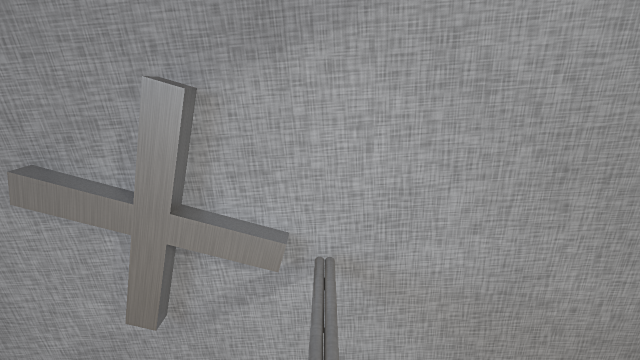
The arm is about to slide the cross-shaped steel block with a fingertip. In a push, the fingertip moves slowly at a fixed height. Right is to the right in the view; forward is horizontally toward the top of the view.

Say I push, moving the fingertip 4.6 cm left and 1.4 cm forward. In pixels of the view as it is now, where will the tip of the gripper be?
[246, 242]

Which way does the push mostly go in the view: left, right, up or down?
left

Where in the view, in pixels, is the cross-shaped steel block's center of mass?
[157, 219]

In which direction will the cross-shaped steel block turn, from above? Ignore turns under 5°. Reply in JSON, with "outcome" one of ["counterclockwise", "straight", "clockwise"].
{"outcome": "straight"}

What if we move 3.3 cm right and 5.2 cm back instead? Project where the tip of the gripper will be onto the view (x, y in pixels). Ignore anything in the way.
[375, 331]

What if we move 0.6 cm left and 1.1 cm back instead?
[314, 279]
